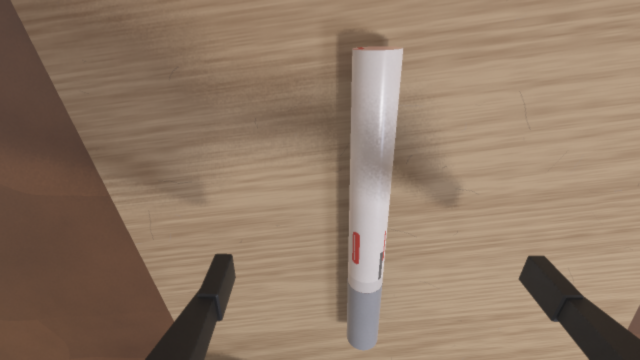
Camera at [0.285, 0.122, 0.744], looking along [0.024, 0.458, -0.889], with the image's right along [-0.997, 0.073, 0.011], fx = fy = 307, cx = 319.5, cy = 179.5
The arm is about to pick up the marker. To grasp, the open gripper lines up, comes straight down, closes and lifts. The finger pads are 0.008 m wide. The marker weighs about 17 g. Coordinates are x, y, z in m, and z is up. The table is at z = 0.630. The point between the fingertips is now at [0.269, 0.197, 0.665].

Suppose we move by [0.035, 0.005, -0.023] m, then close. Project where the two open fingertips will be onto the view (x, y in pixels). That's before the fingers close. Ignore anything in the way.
[165, 239] and [401, 241]

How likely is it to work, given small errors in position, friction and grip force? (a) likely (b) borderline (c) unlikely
b

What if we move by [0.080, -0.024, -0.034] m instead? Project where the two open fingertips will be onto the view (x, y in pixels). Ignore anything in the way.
[47, 174] and [289, 176]

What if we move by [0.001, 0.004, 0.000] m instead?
[233, 274] and [515, 276]

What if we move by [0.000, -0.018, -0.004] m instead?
[226, 216] and [527, 218]

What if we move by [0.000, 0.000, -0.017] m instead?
[245, 234] and [495, 236]

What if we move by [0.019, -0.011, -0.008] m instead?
[180, 228] and [461, 230]
